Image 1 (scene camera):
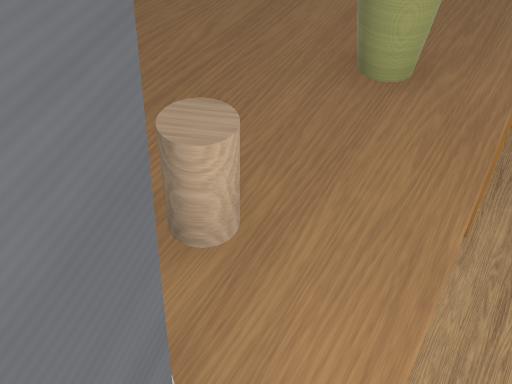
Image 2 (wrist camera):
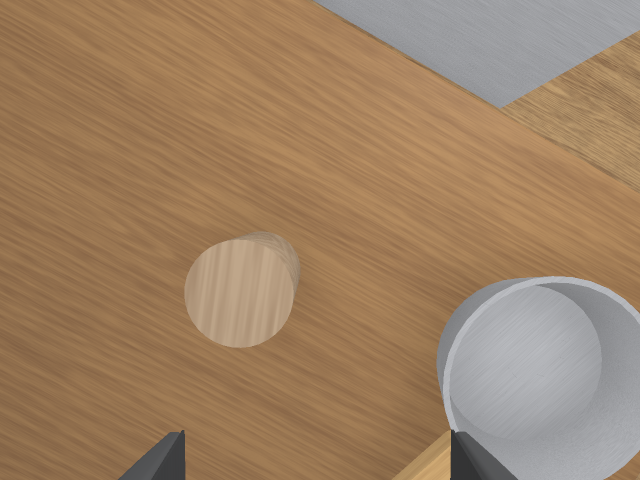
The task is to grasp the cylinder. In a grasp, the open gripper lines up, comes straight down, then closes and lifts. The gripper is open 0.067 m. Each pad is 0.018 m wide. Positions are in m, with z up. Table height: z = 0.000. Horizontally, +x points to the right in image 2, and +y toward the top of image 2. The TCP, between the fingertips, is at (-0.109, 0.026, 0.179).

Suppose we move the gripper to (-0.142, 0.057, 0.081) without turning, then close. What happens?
It's held firmly, and lifts cleanly.
